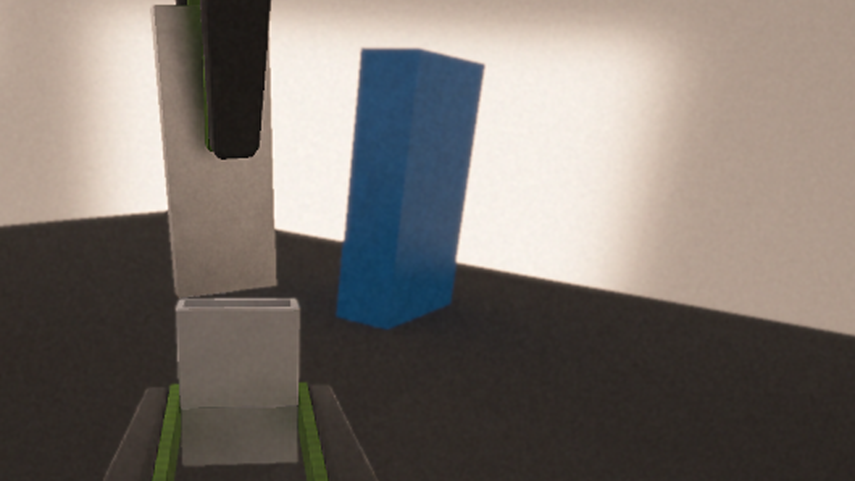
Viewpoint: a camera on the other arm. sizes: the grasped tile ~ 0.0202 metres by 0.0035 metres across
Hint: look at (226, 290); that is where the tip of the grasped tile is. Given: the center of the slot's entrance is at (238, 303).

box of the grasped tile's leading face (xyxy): [175, 281, 276, 298]
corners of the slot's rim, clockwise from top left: (184, 300), (290, 299), (292, 306), (182, 307)
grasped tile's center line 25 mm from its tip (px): (219, 161)
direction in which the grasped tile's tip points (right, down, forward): [0.01, 0.91, 0.41]
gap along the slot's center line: 3.6 mm
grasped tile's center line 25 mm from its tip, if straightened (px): (223, 160)
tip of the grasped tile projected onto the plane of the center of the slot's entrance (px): (226, 307)
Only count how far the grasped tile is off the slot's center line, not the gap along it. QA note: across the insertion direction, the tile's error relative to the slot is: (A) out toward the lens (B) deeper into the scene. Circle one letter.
A
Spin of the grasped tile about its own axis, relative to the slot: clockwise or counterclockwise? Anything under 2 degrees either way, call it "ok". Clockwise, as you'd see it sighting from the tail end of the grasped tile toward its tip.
counterclockwise
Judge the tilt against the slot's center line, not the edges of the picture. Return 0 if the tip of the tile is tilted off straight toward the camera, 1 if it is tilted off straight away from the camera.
1
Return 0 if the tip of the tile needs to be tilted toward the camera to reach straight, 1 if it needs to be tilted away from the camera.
0
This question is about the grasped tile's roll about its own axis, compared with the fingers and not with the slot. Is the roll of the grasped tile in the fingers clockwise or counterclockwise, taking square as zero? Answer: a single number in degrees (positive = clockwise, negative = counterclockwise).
-0.5
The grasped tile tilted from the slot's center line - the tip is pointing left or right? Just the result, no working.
right
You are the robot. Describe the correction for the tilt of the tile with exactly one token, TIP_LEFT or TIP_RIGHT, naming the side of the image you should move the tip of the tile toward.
TIP_LEFT
